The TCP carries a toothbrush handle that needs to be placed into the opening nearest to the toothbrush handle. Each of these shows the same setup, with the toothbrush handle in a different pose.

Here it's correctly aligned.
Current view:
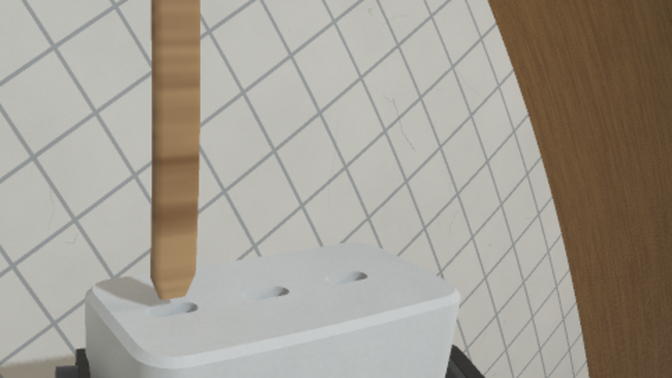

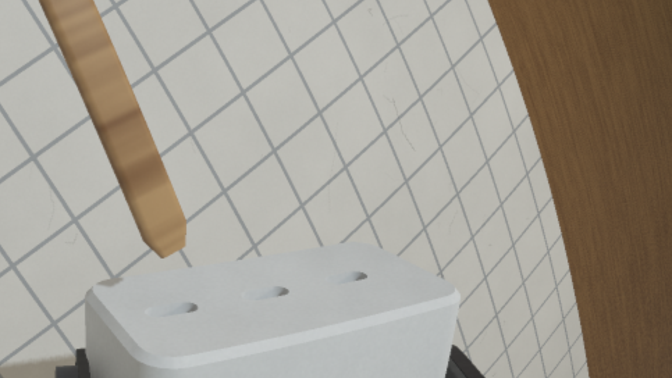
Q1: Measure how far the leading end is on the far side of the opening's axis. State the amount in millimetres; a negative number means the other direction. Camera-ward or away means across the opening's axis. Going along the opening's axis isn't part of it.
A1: 0.2
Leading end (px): [173, 251]
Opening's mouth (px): [171, 309]
